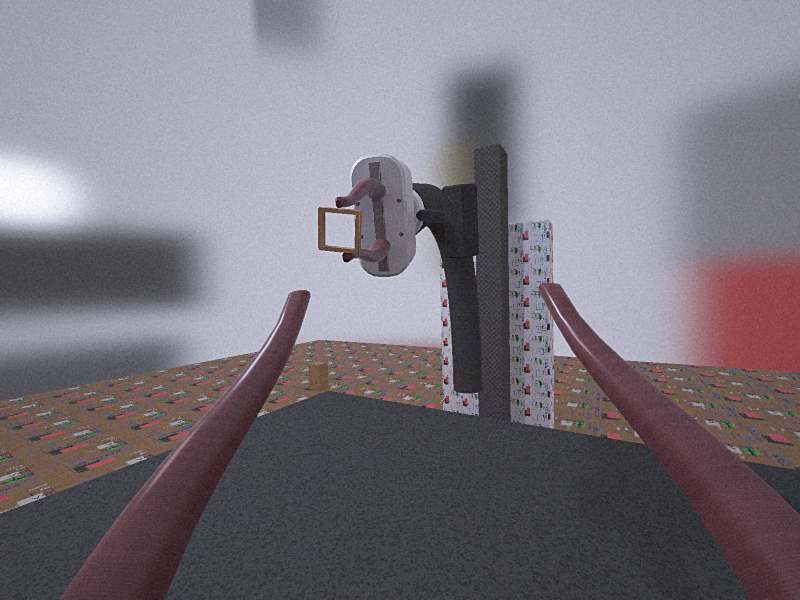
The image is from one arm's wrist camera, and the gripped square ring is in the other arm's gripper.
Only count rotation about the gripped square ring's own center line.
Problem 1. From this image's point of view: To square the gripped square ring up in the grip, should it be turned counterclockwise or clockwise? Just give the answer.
Counterclockwise
